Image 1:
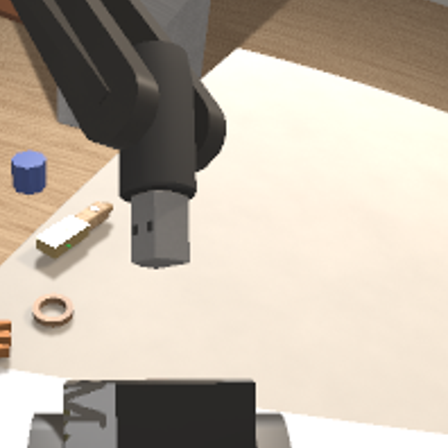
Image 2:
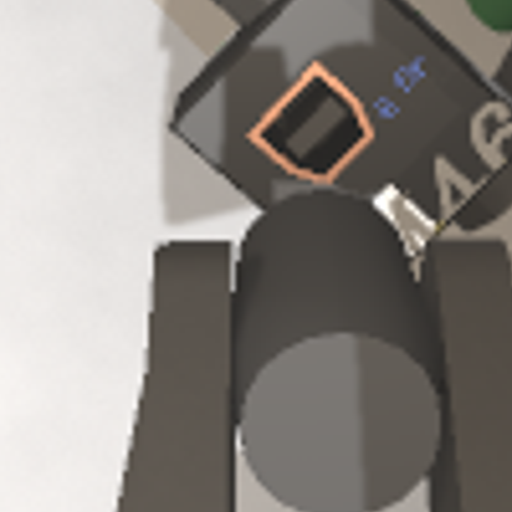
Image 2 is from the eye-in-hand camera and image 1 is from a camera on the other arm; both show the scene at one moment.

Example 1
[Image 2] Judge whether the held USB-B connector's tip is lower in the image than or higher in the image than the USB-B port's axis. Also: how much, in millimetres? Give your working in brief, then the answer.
Tip at (316, 226), USB-B port at (316, 129)
Gap along the axis ≈ 19.8 mm
Pushed straight in, it lands at (308, 166)
Its miss has a component of 36.4 px down in the image
Scale that way ≈ 9.98 px/mm
Offset = 36.4 / 9.98 = 3.6 mm
Answer: 3.6 mm lower

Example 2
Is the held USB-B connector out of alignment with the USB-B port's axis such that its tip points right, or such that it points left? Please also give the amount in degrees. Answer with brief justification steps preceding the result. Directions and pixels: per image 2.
Tip at (316, 226)
30 mm back along its center line: (333, 364)
If it were straight, that would be at (333, 364)
The difference has a component of 0.0 px right
At about 15.45 px/mm, that's 0.0 / 15.45 = 0.0 mm
Its rear end leans asin(0.0 / 30) = 0° that way
Answer: 0 deg

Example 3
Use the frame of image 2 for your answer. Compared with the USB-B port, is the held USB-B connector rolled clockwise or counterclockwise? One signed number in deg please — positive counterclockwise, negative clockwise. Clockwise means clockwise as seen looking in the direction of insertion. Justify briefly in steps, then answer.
Across its tip, its midline runs from (272, 227) to (359, 226)
Matched to the USB-B port, that would run from (284, 198) to (347, 254)
So it's rolled about 43° counterclockwise
Answer: 43
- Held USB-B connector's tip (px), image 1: (158, 263)
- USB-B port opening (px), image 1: (172, 379)
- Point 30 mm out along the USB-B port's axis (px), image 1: (170, 201)
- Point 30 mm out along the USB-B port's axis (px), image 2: (330, 221)
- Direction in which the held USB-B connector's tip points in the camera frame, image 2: [-0.03, -0.18, 0.98]
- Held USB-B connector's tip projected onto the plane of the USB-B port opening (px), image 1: (159, 379)
